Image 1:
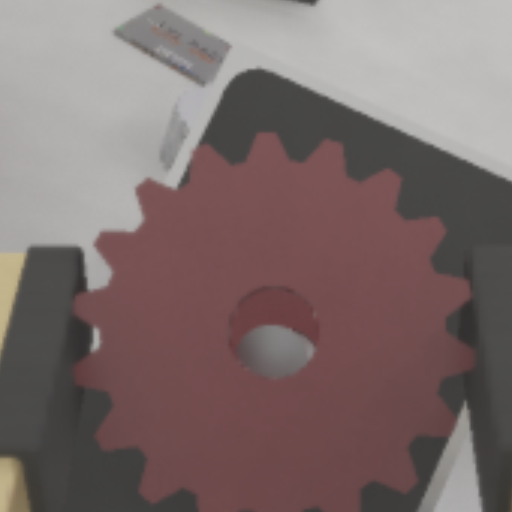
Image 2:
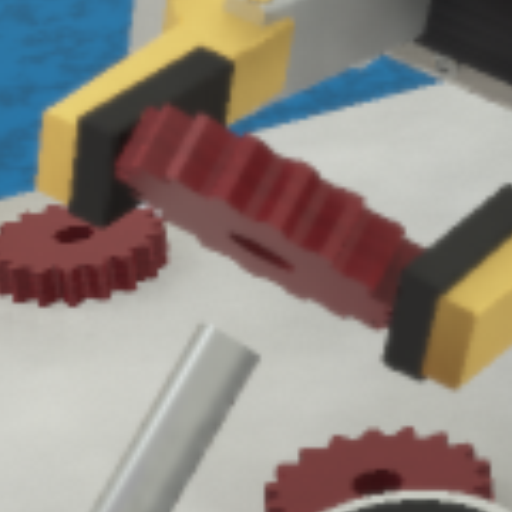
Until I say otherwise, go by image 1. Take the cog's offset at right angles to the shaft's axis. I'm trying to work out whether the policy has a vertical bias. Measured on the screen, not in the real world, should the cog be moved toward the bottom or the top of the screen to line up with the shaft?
Bottom
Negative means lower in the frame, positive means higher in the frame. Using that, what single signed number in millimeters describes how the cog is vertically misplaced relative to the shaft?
+3.5 mm
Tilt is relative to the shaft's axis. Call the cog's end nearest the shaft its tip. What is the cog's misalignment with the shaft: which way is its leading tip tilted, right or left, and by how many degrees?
Left, 2 degrees
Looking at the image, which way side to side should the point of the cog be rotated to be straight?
Right
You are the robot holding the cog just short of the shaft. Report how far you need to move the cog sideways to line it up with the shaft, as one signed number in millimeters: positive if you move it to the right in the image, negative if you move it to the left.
-1.1 mm
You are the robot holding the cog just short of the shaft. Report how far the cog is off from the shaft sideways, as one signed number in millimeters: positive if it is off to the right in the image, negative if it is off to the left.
+1.1 mm
